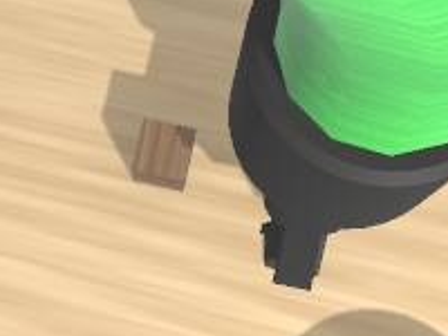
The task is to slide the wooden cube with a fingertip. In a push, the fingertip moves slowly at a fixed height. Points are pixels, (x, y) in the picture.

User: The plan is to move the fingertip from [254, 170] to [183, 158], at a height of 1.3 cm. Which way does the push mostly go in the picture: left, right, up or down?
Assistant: left

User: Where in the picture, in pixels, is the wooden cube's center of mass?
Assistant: [163, 155]

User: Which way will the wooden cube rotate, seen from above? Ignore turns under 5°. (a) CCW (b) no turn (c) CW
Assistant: b
